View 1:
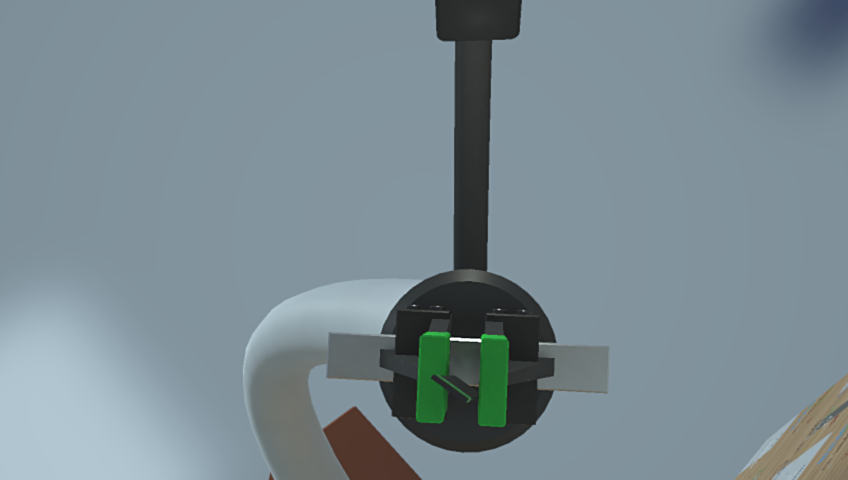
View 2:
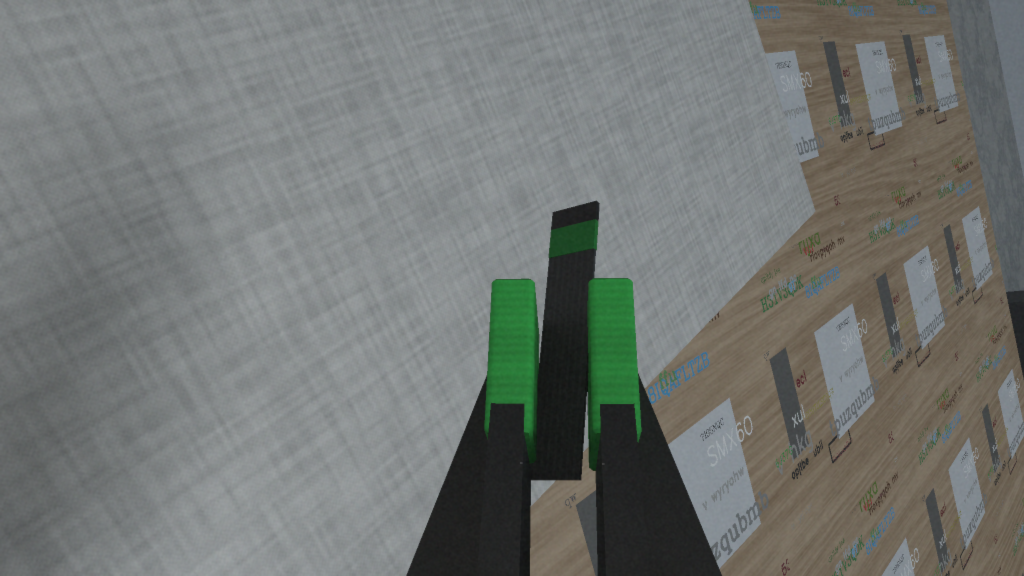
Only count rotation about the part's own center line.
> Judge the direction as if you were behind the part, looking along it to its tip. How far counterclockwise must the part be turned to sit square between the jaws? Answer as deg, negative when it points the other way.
-32

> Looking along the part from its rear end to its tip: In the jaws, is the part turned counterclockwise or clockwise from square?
Counterclockwise

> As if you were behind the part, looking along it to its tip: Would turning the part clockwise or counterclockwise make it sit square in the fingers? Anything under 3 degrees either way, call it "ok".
Clockwise

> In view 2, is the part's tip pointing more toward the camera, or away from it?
Away

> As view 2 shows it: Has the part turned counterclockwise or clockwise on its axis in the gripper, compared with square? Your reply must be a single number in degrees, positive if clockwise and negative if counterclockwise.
-32

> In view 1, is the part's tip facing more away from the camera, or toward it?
Toward
